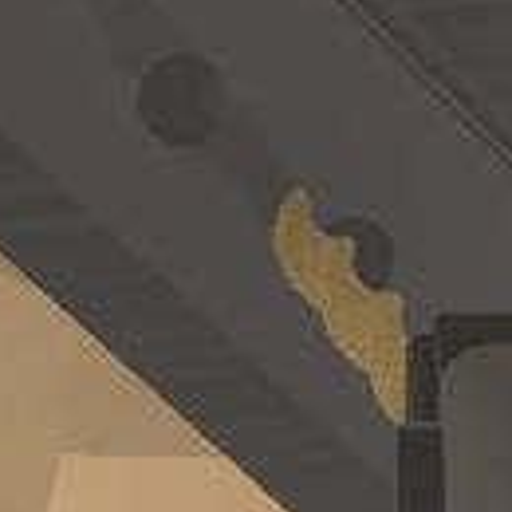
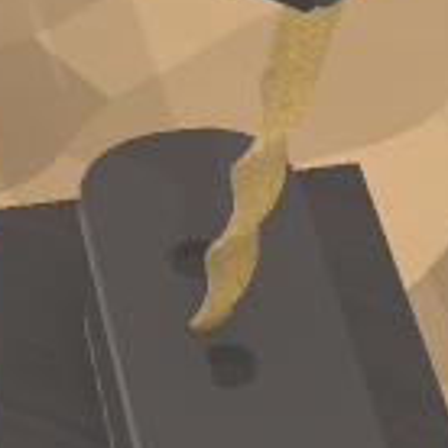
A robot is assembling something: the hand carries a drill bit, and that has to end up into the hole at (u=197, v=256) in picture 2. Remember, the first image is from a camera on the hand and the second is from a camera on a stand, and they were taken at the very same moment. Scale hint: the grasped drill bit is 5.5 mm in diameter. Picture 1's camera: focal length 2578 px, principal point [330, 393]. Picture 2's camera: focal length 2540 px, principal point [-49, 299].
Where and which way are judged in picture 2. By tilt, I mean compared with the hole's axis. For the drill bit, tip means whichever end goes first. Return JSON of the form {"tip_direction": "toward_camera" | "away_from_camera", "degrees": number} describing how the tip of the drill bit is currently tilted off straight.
{"tip_direction": "away_from_camera", "degrees": 8}

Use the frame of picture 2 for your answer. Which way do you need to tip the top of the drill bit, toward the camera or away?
away

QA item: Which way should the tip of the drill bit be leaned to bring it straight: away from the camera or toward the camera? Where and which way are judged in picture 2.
The tip should be leaned 8° toward the camera.

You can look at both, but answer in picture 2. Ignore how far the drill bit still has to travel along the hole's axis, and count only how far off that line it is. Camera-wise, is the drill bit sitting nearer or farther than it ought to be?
nearer

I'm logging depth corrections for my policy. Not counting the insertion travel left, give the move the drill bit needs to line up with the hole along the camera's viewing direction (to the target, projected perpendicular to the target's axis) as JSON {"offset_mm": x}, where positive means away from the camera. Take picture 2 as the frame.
{"offset_mm": 12}

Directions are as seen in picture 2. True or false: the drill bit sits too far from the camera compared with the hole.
False

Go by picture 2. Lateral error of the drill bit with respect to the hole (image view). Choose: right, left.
Right

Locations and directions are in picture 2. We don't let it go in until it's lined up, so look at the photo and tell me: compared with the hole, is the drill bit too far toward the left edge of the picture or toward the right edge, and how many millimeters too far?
Toward the right edge, 1 mm

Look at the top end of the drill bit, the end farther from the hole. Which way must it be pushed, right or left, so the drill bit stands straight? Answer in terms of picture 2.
Left

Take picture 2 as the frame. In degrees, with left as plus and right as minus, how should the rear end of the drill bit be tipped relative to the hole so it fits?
+11°
